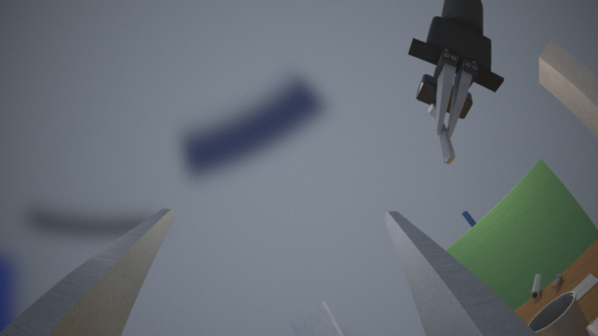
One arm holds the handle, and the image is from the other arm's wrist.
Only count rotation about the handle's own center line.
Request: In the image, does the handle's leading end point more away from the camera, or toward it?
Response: toward
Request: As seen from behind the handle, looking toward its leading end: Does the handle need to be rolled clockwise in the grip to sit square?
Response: yes
